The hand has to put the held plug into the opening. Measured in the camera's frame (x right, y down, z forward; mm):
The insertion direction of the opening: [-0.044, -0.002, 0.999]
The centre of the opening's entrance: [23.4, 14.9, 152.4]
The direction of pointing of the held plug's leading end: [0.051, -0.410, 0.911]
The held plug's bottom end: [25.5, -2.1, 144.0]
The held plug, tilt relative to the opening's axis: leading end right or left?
right
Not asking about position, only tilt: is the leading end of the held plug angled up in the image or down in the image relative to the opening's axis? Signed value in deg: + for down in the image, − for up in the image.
-24
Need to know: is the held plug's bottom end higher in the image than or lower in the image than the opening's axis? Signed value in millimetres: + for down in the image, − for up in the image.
-17.0
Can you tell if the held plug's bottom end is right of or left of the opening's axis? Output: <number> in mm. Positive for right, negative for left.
1.7
